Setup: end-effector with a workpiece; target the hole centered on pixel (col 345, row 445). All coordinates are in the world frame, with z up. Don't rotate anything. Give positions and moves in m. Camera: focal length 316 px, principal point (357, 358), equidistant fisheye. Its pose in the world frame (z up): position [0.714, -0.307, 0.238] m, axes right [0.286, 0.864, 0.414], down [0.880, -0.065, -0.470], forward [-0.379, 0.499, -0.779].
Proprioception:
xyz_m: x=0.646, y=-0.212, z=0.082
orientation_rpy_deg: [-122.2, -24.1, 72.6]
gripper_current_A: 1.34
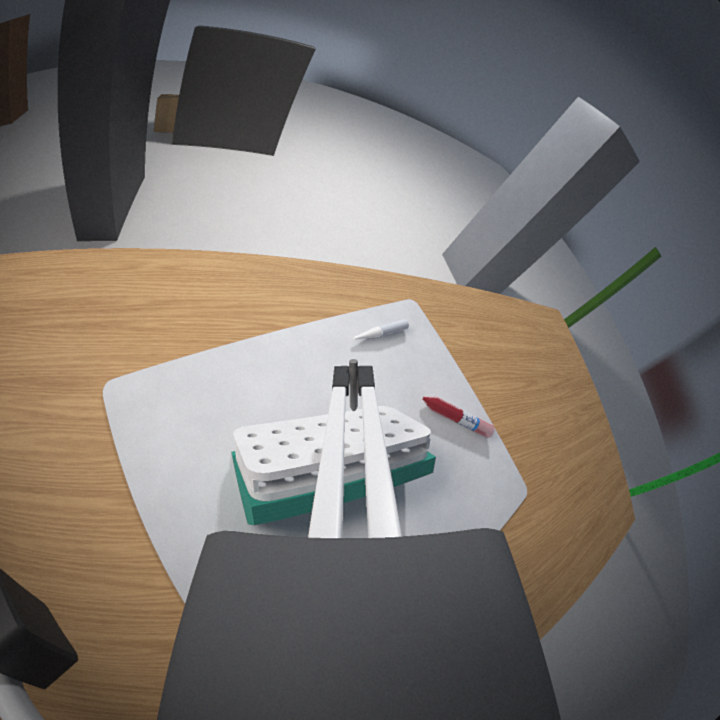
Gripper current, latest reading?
1.34 A
